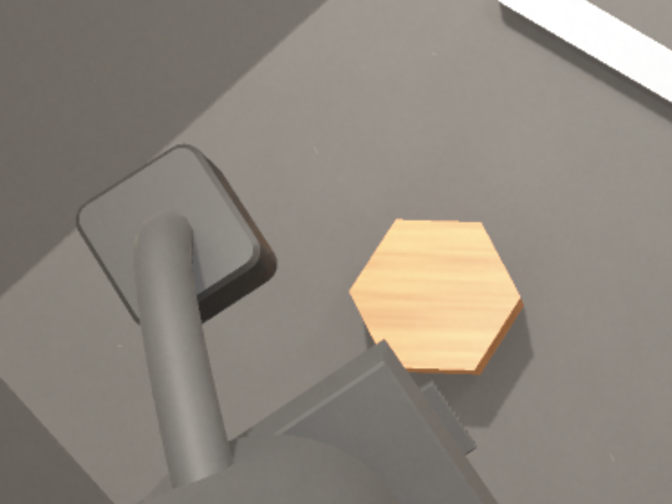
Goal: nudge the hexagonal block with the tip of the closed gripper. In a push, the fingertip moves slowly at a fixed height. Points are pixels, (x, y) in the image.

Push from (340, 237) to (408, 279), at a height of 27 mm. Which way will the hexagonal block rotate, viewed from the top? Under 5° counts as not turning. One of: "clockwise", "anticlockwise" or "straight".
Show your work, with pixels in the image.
In the image, it goes mostly right.
The center of mass is at (438, 298).
The push's line passes through the center of mass.
Pushing right, through the center of mass, slides it with almost no turn.
Answer: straight
